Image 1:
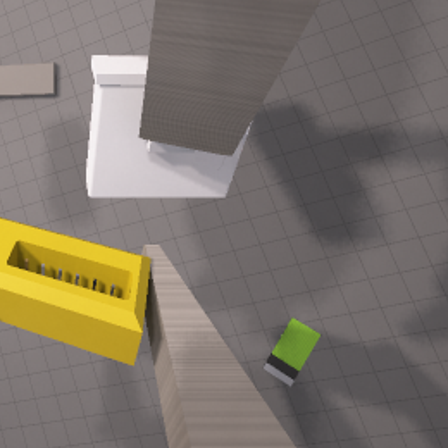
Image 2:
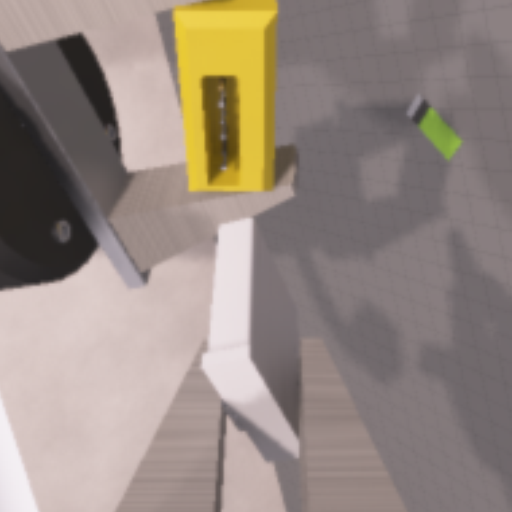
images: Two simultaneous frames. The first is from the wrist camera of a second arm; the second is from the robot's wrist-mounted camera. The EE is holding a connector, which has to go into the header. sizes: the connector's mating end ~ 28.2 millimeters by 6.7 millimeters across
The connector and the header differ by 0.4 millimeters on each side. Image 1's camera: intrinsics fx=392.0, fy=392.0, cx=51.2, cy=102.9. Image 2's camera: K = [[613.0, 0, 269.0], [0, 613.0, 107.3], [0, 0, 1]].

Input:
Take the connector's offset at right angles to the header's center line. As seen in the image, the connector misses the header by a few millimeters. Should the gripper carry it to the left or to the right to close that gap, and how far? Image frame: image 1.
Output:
To the left, 15.6 mm

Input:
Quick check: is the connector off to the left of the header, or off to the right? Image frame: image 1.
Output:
It's off to the right.

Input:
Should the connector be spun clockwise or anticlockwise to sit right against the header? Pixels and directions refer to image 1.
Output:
clockwise

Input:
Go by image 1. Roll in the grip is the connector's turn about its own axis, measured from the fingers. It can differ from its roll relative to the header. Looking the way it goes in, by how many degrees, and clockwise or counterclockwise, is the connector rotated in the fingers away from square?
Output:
It's rotated 19° counterclockwise away from square.

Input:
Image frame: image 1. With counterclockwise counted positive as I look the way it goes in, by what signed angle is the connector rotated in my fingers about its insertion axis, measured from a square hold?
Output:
19°

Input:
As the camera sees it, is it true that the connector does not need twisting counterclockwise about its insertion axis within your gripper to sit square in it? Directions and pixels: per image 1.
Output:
Yes

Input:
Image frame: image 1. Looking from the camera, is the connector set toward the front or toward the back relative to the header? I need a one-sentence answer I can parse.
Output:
It is set toward the back.

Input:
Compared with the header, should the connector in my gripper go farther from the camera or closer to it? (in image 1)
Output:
It should go closer to the camera.
